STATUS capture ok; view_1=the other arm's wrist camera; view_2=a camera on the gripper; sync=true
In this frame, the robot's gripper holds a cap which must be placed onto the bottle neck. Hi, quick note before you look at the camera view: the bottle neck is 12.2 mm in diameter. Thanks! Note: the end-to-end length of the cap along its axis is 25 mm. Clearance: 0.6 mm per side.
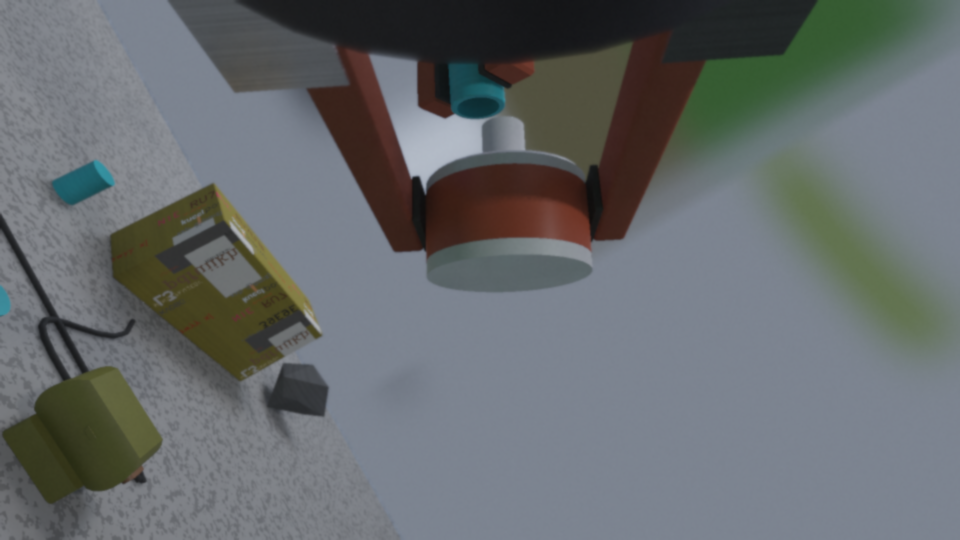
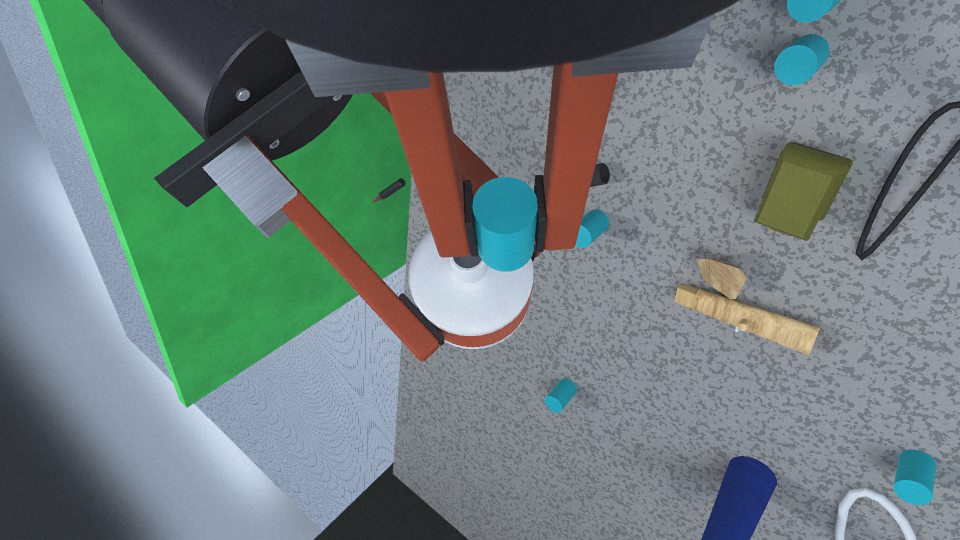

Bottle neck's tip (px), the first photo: (502, 126)
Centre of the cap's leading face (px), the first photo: (478, 107)
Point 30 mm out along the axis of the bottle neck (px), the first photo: (498, 35)
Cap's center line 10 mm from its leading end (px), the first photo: (476, 78)
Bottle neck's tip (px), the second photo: (467, 253)
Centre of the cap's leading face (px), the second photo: (505, 246)
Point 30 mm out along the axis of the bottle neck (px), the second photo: (461, 214)
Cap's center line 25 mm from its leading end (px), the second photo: (505, 205)
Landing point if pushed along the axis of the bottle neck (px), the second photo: (505, 260)
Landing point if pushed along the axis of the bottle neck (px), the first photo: (479, 143)
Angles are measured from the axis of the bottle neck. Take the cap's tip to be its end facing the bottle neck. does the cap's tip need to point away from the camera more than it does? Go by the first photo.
no
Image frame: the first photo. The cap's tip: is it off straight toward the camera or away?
Away, by 3°.
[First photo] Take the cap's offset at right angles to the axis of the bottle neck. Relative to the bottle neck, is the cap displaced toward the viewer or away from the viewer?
Away from the viewer
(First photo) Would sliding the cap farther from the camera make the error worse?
Yes
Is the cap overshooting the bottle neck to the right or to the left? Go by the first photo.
left
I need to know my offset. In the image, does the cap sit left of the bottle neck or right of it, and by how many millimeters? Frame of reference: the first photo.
Left of it, 7.0 mm
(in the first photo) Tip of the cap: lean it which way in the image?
Left
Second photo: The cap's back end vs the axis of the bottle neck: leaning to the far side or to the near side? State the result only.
Far side
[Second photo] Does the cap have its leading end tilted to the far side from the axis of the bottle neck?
No
